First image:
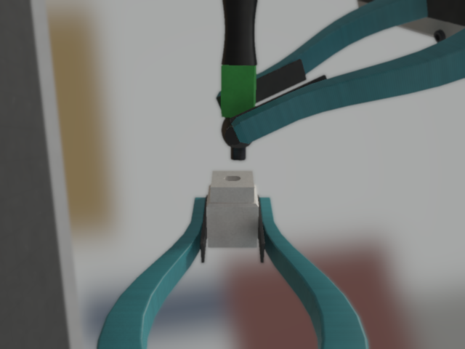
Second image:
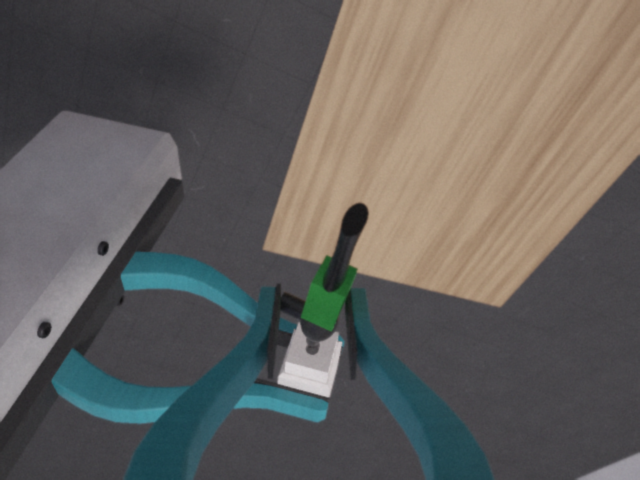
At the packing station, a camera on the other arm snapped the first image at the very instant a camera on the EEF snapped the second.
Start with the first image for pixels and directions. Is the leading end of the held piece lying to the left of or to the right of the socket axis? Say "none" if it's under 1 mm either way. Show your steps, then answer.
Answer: Leading end at [238, 159], socket at [232, 178]
Gap along the axis ≈ 7.1 mm
Pushed straight in, it lands at [238, 178]
Its miss has a component of 5.6 px to the right
Scale that way ≈ 2.94 px/mm
Offset = 5.6 / 2.94 = 1.9 mm
=> Right

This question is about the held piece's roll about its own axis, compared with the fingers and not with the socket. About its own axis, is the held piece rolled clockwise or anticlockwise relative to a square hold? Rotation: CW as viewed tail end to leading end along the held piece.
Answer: Clockwise

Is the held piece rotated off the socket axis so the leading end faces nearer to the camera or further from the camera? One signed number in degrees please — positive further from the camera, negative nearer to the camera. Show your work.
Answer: If it were straight, the held piece would be seen about 66° from end-on
It's seen about 73° from end-on
Its tail end leans 73 - 66 = 7° further from the camera, so its leading end points nearer to the camera
=> -7

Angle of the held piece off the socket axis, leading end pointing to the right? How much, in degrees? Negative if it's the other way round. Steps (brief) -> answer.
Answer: Leading end at [238, 159]
30 mm back along its center line: [239, 66]
If it were straight, that would be at [238, 67]
The difference has a component of 0.4 px to the right
At about 3.29 px/mm, that's 0.4 / 3.29 = 0.1 mm
Its tail end leans asin(0.1 / 30) = 0° that way
=> 0

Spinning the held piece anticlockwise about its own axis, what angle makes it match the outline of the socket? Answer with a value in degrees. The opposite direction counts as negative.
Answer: 8

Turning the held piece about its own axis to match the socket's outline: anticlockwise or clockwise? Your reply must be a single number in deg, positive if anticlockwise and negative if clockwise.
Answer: 8
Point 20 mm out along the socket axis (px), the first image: [232, 122]
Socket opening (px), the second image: [312, 346]
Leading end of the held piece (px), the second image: [313, 338]
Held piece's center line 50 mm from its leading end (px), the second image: [354, 221]
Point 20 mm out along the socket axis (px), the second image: [318, 307]
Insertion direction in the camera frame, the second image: [-0.08, 0.68, 0.73]
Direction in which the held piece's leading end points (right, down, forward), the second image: [-0.19, 0.65, 0.74]
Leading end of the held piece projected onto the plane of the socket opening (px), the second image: [311, 352]

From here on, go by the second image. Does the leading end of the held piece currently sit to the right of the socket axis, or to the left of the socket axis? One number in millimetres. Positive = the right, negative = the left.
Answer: -0.3

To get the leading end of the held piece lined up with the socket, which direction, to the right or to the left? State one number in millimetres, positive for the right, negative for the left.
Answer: 0.3
